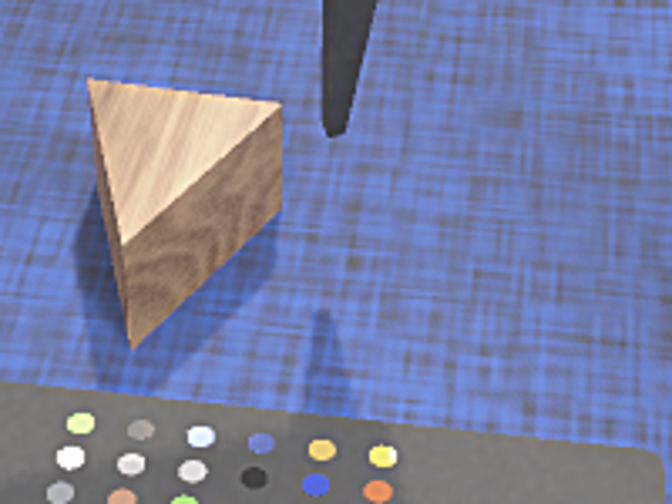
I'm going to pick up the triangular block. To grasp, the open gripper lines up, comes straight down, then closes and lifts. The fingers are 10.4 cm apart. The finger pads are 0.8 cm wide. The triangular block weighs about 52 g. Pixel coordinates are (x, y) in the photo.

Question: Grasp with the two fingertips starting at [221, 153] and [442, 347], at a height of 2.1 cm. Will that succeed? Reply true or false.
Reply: false
